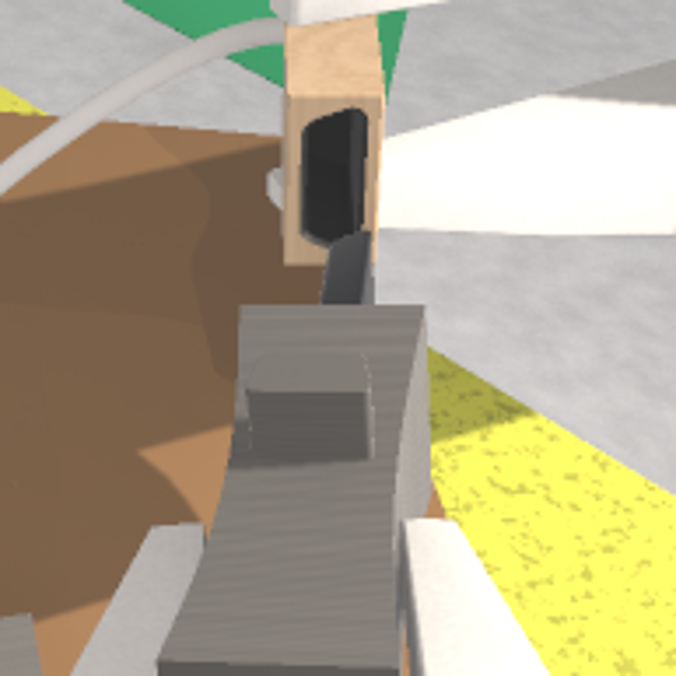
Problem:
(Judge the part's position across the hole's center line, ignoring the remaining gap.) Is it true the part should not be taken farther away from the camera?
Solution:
Yes
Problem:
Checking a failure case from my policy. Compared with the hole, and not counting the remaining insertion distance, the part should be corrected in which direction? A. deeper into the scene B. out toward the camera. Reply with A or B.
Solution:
B
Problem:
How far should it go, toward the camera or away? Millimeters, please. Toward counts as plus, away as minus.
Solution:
+9.4 mm
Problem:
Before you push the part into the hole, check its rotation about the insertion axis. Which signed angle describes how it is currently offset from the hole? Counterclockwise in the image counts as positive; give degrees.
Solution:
+5°
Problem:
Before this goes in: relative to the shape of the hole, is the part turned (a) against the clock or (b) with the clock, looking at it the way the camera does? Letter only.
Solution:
a
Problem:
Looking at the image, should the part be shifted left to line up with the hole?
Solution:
Yes
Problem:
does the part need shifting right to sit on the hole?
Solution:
no
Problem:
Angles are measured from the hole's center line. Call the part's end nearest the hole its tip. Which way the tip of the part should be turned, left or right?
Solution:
It should be turned to the left.
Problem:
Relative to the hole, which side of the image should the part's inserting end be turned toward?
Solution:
Left
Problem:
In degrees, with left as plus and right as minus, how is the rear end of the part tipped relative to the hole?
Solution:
+7°
